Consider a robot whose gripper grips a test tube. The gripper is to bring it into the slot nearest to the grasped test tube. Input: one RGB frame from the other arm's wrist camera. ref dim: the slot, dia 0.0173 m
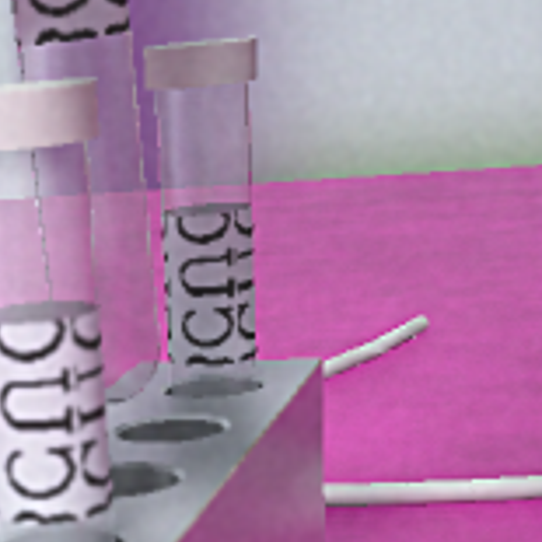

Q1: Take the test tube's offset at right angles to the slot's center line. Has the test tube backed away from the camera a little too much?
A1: Yes
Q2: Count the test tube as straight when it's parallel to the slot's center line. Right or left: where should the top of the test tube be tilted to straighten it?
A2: right
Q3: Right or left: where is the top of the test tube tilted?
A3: left
